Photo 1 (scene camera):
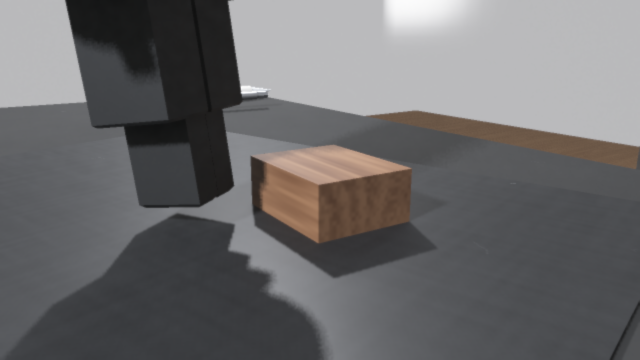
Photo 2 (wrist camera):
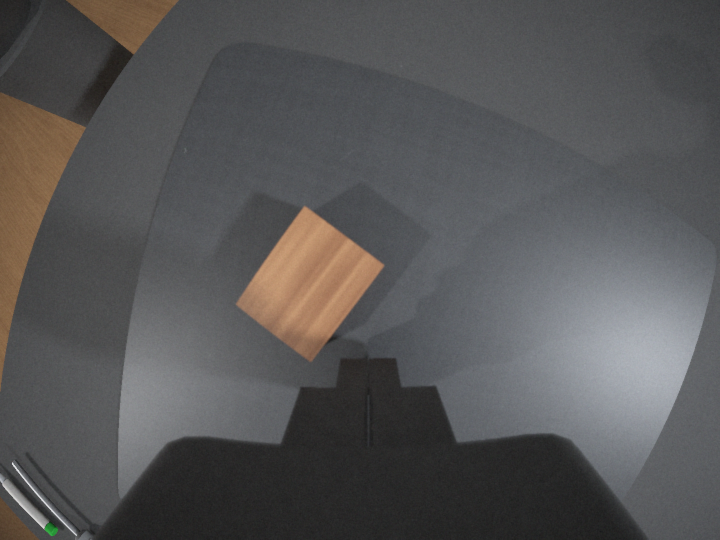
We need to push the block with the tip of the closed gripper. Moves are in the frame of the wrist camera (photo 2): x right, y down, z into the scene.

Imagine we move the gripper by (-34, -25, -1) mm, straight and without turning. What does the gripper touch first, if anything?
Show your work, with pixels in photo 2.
Path of the gripper's tip: (368, 381) to (285, 322)
Height above the table: 7 mm to 7 mm
After 10 mm, a finger hits the block at (320, 344).
Answer: The block

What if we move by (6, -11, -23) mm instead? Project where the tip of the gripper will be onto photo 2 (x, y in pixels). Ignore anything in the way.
(388, 372)

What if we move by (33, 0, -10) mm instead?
(453, 386)
